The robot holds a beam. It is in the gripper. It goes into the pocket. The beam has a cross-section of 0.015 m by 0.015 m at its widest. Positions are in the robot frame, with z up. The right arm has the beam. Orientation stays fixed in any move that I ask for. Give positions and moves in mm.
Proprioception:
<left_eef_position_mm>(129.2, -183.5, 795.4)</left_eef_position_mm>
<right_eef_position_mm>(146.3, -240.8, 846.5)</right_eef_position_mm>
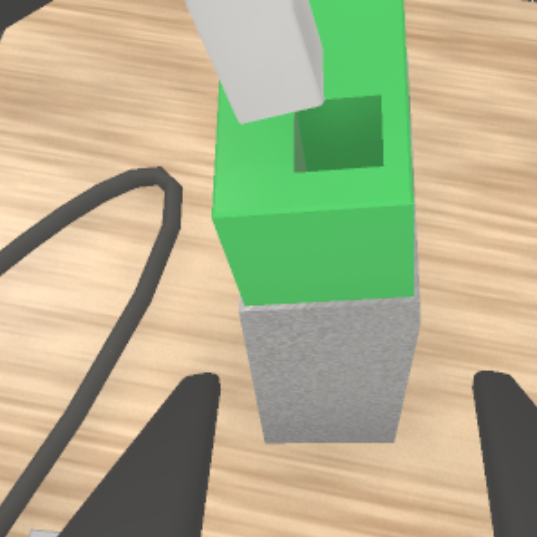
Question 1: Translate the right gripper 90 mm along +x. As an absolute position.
(236.3, -240.8, 846.5)
